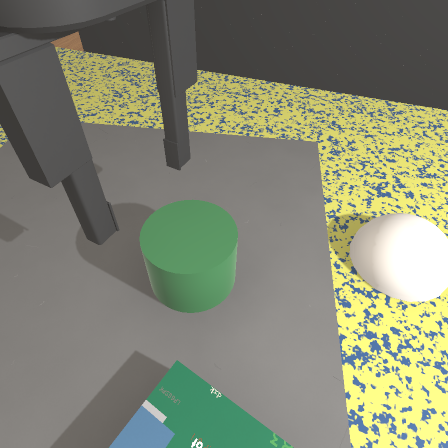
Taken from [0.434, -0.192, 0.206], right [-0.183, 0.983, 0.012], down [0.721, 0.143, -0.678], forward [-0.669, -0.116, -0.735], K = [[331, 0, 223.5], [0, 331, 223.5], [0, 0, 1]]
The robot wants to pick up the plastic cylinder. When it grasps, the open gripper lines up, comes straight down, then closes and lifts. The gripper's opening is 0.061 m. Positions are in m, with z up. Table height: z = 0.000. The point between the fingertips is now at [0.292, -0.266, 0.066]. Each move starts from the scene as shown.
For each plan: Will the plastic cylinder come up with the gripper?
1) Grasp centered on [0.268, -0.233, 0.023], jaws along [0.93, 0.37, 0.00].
No
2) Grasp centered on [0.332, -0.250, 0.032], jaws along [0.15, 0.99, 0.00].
No
